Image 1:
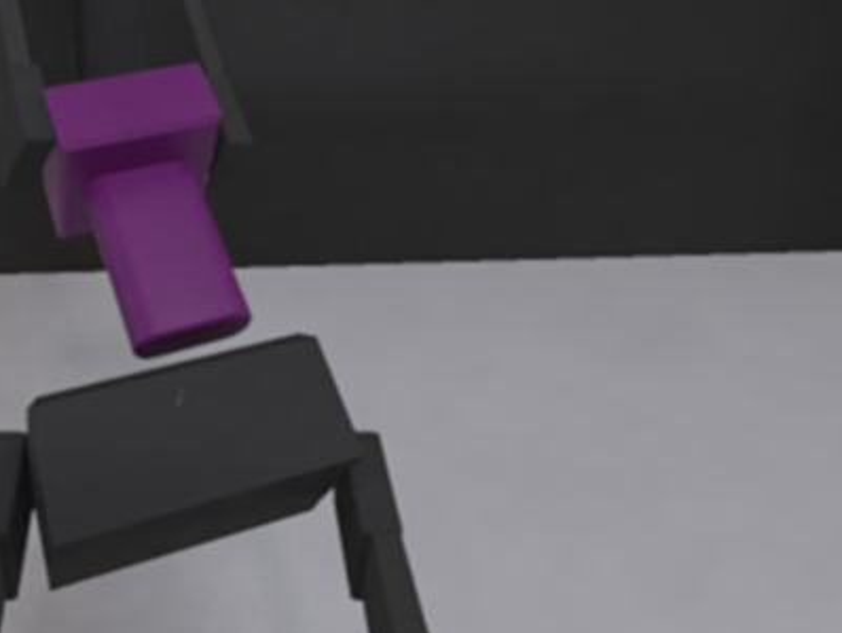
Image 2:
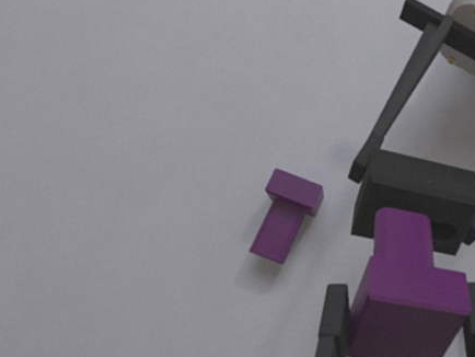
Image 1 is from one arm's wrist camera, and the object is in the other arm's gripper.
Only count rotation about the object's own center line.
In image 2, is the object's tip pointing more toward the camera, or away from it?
away
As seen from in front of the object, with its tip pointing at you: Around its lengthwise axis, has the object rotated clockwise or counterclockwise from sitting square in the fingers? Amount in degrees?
counterclockwise, 17°
